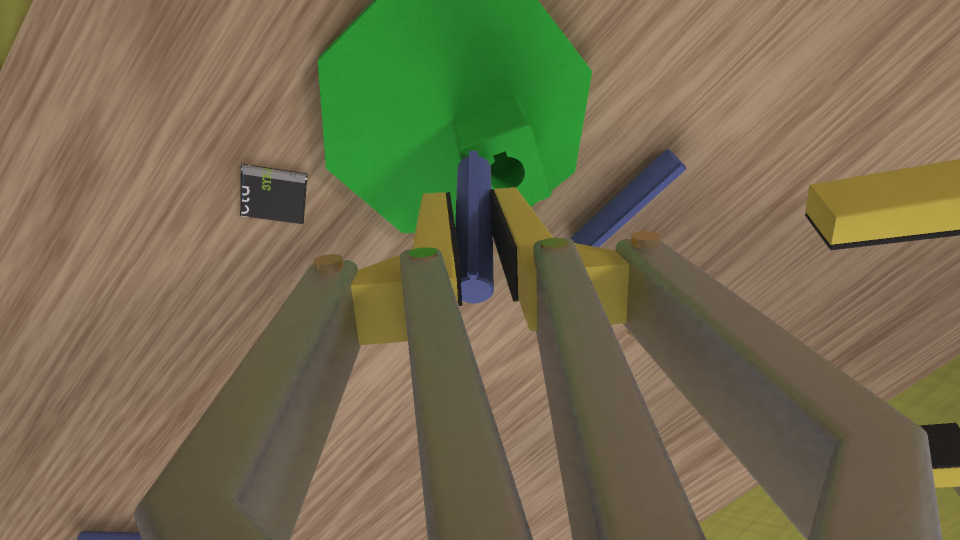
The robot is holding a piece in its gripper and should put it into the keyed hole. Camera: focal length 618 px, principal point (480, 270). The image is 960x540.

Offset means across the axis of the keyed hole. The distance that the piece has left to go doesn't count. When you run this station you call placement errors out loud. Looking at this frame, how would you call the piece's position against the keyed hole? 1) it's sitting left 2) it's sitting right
1
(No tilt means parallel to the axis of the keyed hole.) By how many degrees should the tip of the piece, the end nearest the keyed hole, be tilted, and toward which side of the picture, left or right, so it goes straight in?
9° to the left
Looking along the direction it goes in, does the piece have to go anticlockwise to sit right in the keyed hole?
Yes
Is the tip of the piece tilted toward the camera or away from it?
toward
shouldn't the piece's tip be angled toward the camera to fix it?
no
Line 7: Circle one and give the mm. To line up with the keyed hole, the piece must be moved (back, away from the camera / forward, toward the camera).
Back, away from the camera, 4.7 mm
